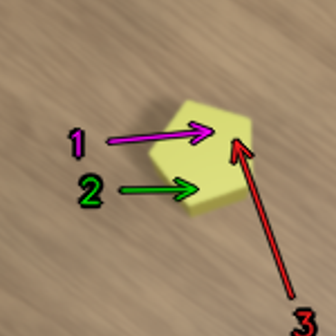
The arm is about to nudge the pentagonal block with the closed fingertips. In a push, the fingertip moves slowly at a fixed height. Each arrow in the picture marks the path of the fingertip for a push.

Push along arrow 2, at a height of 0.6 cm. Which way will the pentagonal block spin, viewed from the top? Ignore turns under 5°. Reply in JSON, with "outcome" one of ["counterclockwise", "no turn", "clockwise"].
{"outcome": "counterclockwise"}
